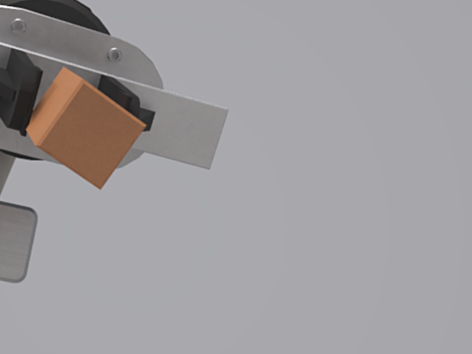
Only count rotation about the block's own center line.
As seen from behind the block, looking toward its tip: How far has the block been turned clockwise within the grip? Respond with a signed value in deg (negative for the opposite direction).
-20

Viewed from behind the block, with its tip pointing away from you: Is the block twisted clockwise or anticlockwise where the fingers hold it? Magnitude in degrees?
anticlockwise, 20 degrees

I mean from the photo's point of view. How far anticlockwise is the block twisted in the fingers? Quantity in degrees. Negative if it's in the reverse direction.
-20
